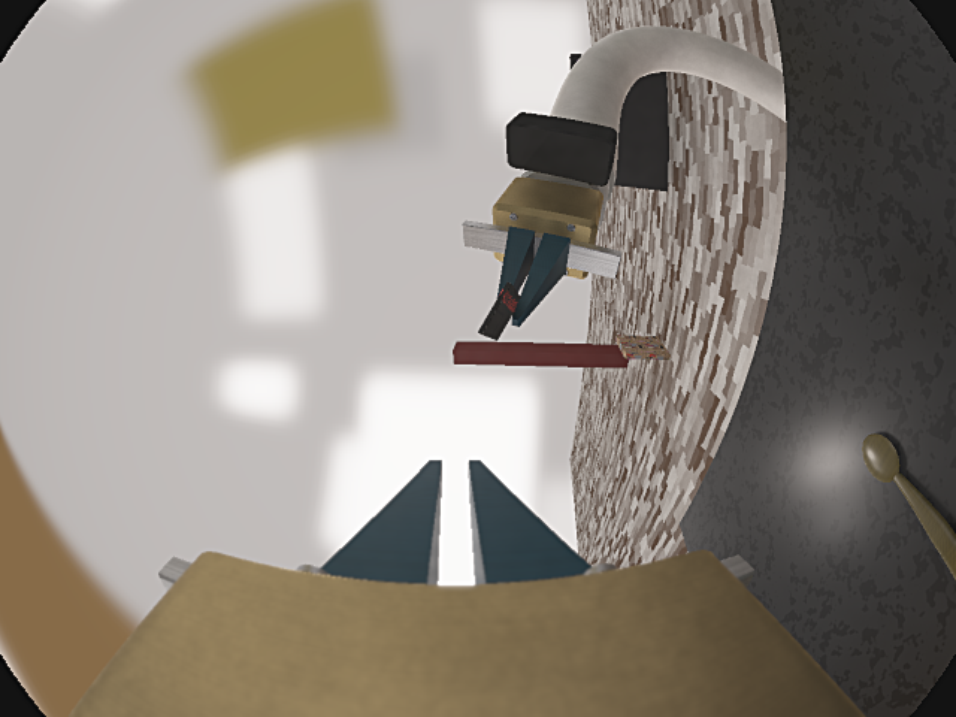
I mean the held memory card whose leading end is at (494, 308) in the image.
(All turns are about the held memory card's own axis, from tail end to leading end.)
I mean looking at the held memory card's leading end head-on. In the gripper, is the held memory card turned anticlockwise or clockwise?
Clockwise

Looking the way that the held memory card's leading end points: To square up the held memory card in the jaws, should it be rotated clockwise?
Yes

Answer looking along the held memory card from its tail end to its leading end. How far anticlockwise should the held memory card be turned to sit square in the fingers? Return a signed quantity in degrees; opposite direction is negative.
-16
